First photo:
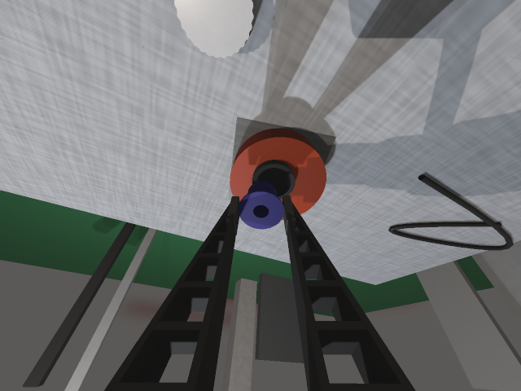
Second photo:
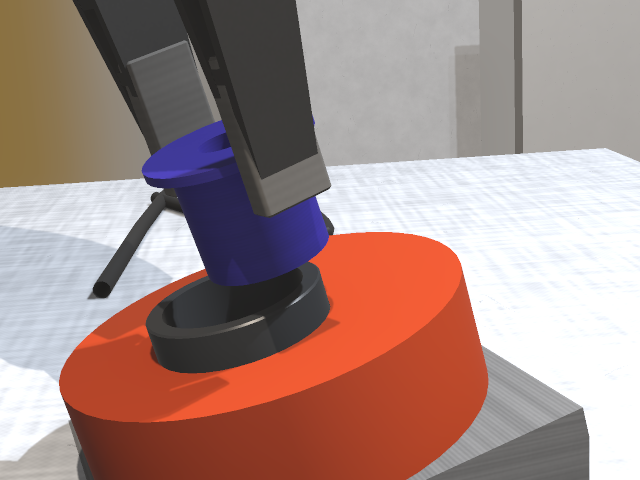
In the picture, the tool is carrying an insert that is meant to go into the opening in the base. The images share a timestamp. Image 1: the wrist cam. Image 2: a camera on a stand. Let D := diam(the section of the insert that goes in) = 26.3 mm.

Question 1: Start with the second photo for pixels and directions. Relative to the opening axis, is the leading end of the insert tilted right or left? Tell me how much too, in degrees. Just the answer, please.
3° right
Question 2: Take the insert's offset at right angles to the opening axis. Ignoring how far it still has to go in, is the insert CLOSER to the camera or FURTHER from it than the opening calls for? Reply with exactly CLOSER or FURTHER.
CLOSER
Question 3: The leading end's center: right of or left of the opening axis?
right
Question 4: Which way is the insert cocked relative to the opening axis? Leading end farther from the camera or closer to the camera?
farther
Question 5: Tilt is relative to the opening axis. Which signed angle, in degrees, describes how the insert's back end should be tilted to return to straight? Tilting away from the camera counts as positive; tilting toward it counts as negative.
+4°
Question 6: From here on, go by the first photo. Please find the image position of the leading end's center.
[262, 194]
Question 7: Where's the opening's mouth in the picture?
[273, 183]
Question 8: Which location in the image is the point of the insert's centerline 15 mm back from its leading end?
[261, 203]
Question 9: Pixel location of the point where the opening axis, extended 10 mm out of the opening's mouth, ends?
[274, 189]
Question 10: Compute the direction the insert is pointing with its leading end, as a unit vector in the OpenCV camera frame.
[0.05, -0.51, 0.86]
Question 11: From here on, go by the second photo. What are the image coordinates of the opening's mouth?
[232, 294]
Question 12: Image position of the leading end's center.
[268, 254]
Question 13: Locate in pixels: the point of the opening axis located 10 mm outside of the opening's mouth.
[218, 252]
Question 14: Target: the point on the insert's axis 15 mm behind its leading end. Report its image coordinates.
[244, 189]
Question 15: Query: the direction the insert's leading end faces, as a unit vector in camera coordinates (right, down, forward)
[0.30, 0.88, 0.36]
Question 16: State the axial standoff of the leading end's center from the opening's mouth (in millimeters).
8.5
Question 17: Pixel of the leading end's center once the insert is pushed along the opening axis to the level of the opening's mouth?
[279, 291]
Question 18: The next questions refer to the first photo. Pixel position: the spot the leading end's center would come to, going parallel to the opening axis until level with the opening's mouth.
[262, 189]
